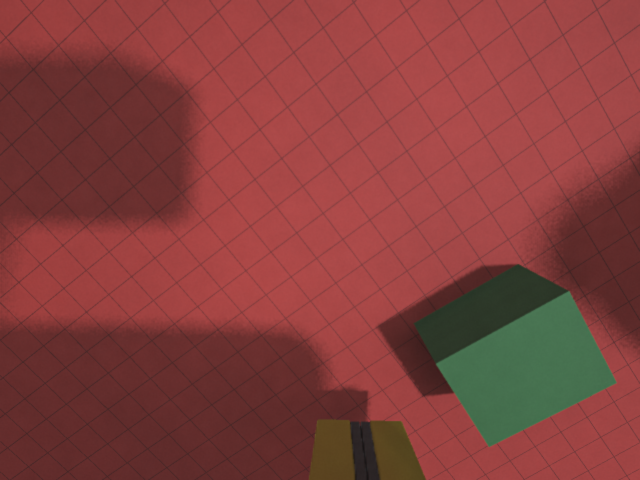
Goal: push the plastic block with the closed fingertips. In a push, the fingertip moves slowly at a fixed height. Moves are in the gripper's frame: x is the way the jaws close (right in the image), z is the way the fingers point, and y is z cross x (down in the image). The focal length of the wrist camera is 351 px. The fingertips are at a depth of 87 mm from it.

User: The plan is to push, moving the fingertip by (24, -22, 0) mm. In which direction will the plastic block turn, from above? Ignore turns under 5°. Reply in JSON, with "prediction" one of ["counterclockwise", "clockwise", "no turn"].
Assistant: {"prediction": "clockwise"}
